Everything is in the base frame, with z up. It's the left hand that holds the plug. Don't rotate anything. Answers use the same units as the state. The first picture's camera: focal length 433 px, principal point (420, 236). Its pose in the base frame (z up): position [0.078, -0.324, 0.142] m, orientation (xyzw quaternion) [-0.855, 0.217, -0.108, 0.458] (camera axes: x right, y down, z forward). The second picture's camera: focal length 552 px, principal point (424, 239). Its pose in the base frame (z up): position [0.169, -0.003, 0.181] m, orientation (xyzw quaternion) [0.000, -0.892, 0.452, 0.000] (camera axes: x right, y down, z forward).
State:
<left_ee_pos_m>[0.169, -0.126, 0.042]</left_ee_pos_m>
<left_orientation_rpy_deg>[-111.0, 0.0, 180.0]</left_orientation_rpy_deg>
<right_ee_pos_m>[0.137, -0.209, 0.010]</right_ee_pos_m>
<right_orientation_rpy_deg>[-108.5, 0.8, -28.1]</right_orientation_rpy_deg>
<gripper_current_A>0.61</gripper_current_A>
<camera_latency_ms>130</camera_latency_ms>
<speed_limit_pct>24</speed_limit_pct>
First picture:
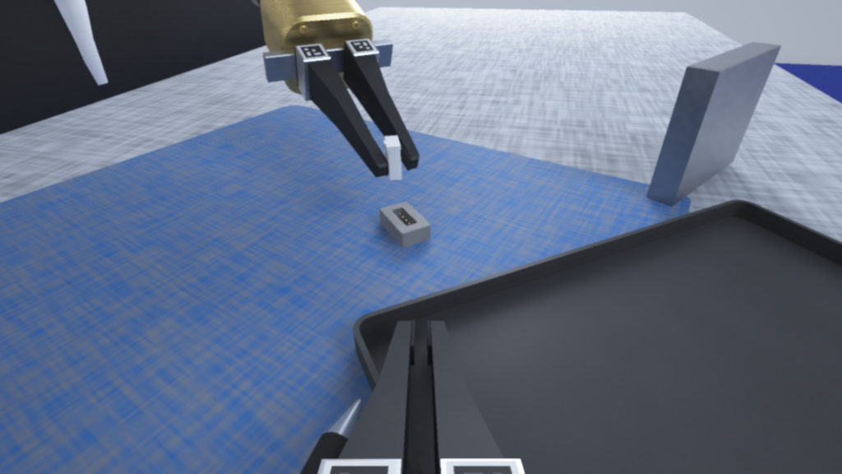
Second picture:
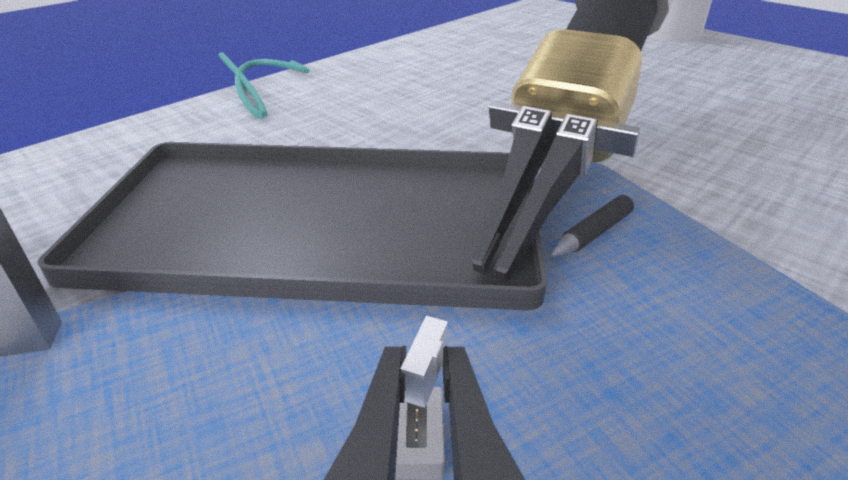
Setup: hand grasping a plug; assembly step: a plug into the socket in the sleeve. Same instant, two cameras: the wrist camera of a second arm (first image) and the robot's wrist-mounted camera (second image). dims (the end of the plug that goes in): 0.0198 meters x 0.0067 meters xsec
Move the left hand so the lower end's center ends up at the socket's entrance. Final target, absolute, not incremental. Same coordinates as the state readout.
[0.172, -0.129, 0.015]
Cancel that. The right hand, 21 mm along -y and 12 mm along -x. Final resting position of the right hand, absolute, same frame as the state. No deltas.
[0.125, -0.230, 0.010]
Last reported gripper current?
0.61 A
